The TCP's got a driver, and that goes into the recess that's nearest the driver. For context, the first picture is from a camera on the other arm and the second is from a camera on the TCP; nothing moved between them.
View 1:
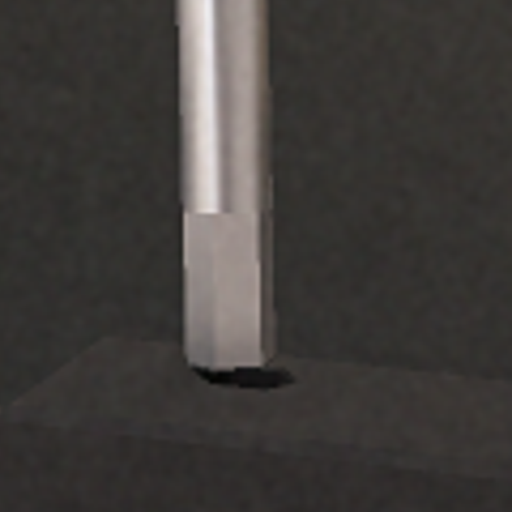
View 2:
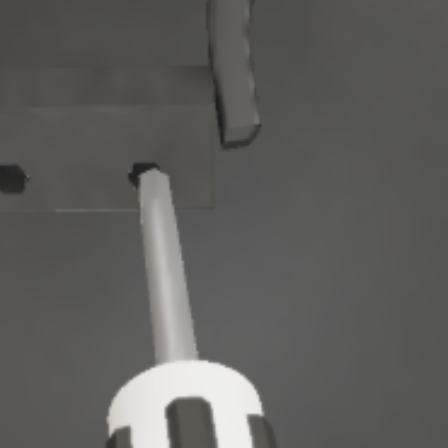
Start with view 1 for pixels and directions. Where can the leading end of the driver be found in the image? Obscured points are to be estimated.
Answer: (231, 365)
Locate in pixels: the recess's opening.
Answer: (247, 375)
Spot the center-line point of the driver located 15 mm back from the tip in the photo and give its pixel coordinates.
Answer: (225, 131)
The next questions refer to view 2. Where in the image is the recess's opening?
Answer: (146, 177)
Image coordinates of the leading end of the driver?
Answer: (153, 181)
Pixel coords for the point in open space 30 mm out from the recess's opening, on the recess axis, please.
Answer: (137, 281)
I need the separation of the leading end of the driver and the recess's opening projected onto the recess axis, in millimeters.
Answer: 0.4
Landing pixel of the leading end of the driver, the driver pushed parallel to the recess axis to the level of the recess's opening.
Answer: (153, 180)
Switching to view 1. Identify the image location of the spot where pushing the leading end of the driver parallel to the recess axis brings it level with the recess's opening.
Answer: (231, 371)
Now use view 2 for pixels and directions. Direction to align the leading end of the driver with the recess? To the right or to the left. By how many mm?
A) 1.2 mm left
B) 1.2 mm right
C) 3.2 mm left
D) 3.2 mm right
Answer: A
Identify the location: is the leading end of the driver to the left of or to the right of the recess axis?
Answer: right
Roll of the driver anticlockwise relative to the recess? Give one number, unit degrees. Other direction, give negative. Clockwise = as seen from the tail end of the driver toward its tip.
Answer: +23
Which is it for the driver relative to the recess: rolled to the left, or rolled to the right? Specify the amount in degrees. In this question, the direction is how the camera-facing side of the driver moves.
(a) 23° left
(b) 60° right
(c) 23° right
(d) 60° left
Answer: a
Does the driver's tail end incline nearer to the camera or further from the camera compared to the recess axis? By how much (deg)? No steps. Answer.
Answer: 0°
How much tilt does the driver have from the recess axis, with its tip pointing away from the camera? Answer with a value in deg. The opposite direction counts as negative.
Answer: 0
